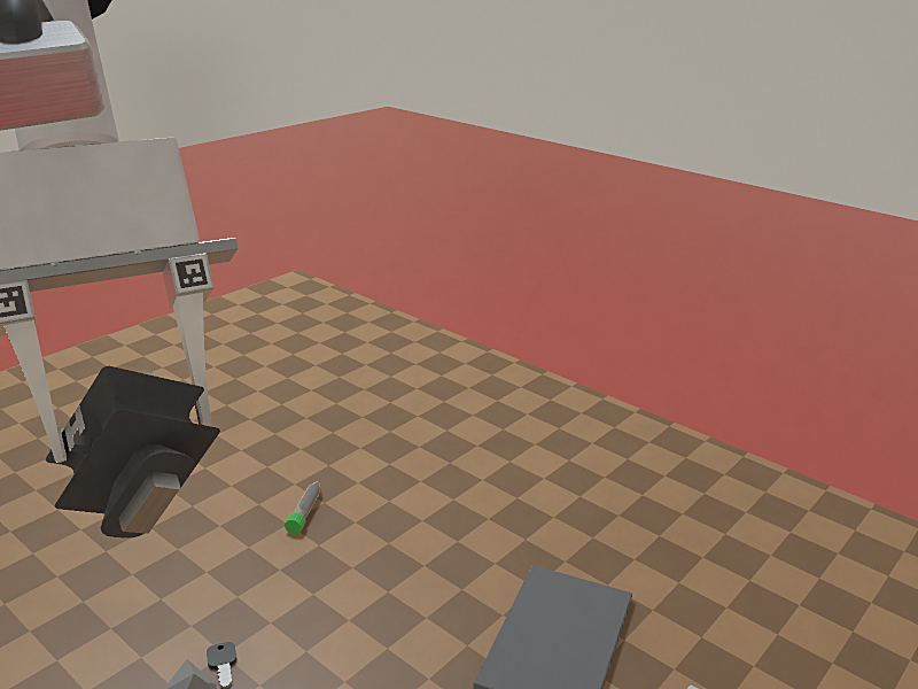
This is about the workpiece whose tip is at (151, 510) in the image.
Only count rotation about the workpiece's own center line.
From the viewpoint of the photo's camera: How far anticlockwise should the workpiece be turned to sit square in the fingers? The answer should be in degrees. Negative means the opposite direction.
32
